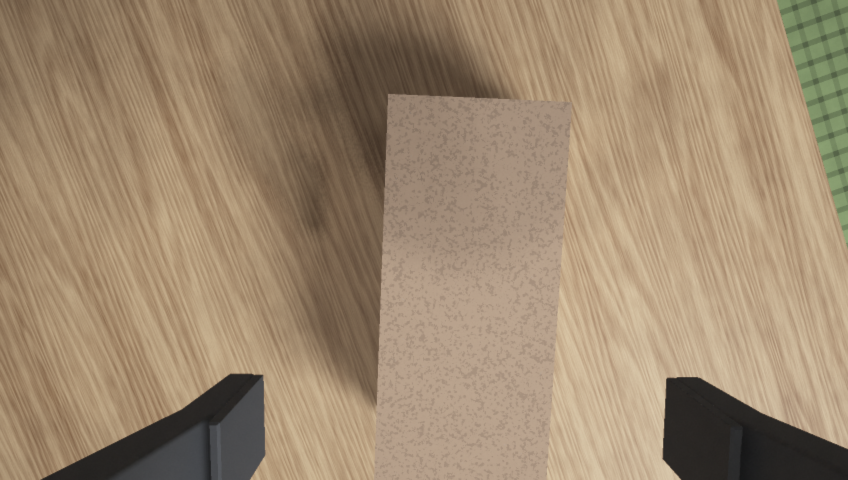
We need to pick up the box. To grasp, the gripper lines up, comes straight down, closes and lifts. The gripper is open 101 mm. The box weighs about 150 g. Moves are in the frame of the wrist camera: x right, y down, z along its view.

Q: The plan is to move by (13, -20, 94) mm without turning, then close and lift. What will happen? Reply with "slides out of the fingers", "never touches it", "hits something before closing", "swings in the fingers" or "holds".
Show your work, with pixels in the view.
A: Open fingertips: (362, 295) and (591, 296)
Their height above the table: 33 mm
Way in: clear.
The fingers overlap it by 25 mm from their tips.
Width at the pads: 69 mm
Once gripped, the pads press on it head-on.
Weight: about 150 g
Center of mass: (464, 284), 5 mm horizontally from the middle of where it's gripped
The pads can hold that.
Answer: holds

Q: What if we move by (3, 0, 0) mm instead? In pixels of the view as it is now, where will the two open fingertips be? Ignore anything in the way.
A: (275, 414) and (674, 418)

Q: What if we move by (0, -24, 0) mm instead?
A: (265, 321) and (663, 324)

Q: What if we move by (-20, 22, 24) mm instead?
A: (225, 459) and (560, 462)

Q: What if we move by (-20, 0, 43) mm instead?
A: (247, 370) and (544, 372)

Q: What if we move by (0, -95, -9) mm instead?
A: (253, 28) and (680, 30)

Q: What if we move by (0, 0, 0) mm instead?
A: (264, 414) and (662, 418)
